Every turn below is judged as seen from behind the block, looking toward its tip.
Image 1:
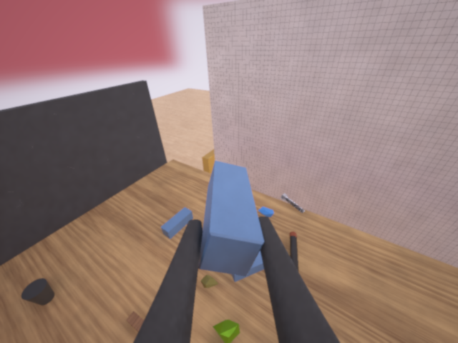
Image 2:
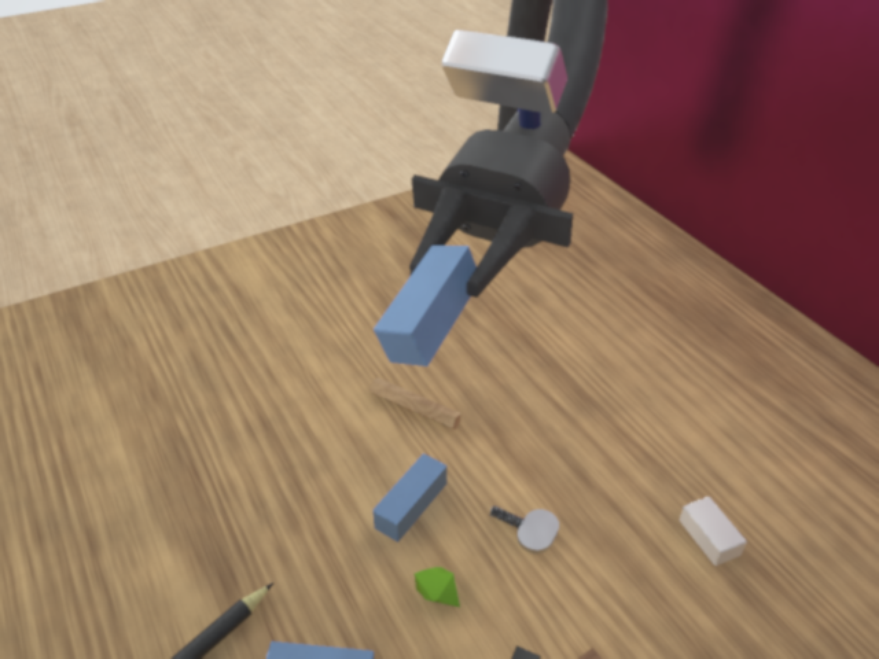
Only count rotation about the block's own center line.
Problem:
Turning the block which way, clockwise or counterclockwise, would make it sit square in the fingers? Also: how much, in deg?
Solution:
Counterclockwise, 18°
